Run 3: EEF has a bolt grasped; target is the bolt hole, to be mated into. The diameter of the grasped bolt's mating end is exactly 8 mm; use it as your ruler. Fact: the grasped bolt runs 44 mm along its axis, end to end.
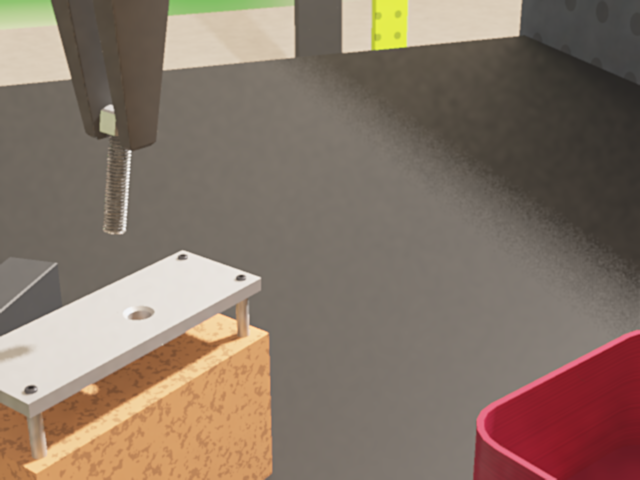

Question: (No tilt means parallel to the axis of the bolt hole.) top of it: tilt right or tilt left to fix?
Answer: left

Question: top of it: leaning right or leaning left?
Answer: right

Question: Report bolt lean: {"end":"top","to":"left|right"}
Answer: {"end":"top","to":"right"}

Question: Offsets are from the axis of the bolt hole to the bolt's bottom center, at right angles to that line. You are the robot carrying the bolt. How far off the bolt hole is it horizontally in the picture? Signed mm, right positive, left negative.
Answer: -6 mm

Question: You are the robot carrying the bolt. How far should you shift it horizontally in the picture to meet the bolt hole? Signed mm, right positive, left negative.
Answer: +6 mm

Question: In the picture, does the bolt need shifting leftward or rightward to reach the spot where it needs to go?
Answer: It needs shifting rightward.

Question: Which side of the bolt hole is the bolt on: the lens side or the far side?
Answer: the lens side

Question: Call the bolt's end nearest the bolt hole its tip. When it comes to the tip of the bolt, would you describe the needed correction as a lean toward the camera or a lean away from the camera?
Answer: Away

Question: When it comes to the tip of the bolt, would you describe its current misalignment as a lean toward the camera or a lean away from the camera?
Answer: Toward

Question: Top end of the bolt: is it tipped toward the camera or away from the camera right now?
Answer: away
